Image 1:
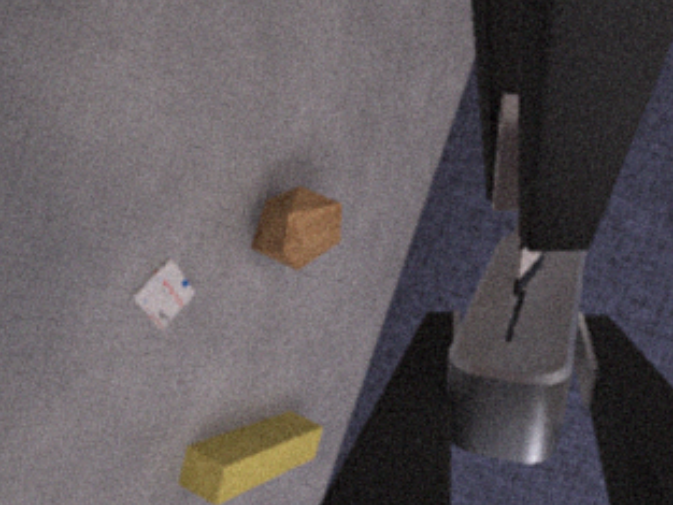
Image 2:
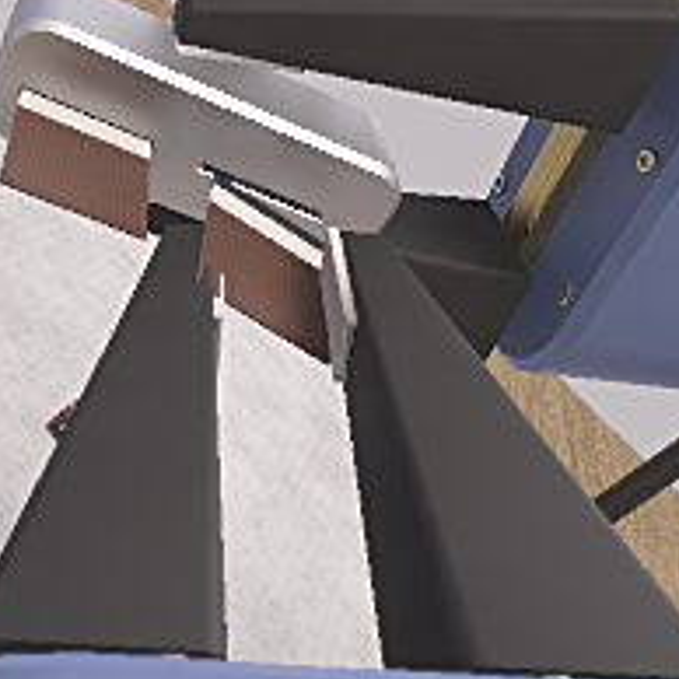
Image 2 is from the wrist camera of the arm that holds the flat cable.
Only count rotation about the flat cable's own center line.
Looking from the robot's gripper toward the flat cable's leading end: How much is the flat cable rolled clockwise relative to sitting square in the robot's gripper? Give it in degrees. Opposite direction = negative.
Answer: 30.6
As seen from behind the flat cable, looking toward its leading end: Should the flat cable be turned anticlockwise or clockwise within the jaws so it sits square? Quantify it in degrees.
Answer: anticlockwise, 30.6°
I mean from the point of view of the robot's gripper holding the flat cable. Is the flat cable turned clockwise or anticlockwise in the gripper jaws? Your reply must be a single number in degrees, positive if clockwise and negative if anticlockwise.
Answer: 30.6
